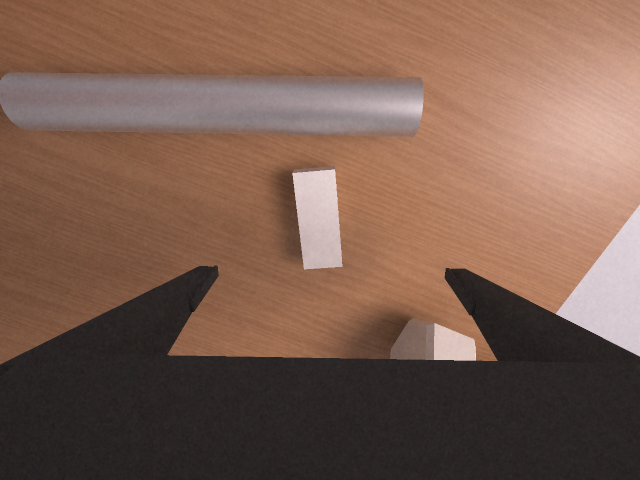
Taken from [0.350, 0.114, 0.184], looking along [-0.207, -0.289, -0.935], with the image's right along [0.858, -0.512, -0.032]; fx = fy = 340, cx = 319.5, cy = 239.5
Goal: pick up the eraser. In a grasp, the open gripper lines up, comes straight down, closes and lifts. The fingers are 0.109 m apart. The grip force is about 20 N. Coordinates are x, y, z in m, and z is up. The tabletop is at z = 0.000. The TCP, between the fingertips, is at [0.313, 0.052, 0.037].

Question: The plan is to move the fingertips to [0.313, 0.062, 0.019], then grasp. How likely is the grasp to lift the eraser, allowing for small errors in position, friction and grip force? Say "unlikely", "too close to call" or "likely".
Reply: unlikely

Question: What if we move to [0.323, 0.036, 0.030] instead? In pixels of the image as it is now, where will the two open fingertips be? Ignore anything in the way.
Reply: [256, 280] and [472, 282]

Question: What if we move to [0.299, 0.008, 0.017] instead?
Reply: [254, 326] and [442, 329]

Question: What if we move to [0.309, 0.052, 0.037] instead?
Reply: [211, 274] and [436, 276]

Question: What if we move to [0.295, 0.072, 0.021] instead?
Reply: [178, 244] and [387, 245]

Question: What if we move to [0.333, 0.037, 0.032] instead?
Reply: [270, 273] and [492, 275]
